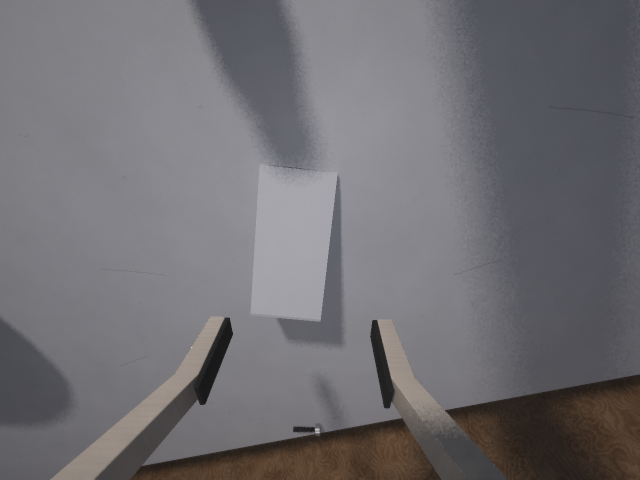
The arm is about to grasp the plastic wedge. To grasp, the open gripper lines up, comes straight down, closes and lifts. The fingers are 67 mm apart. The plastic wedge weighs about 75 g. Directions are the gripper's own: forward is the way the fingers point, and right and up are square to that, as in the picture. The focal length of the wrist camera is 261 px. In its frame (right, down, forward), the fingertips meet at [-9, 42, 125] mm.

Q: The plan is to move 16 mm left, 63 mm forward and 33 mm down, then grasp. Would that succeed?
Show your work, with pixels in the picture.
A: Open fingertips: [244, 293] and [333, 295]
Their height above the table: 12 mm
Way in: clear.
The fingers overlap it by 20 mm from their tips.
Width at the pads: 49 mm
Once gripped, the pads press on it head-on.
Weight: about 75 g
Center of mass: [291, 259], 32 mm horizontally from the middle of where it's gripped
The pads can hold that.
Answer: Yes.

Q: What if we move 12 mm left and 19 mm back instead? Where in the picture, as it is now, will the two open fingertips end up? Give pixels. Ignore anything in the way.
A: [189, 360] and [350, 363]

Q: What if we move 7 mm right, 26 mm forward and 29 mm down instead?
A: [262, 328] and [370, 330]

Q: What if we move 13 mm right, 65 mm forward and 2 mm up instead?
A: [279, 254] and [375, 255]

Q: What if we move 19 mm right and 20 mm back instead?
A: [263, 362] and [426, 365]

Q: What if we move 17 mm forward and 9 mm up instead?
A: [239, 288] and [367, 289]

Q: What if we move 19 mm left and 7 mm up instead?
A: [189, 313] and [331, 315]

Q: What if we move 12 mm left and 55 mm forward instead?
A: [239, 262] and [339, 264]

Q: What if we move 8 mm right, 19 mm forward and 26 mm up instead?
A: [252, 258] and [386, 259]
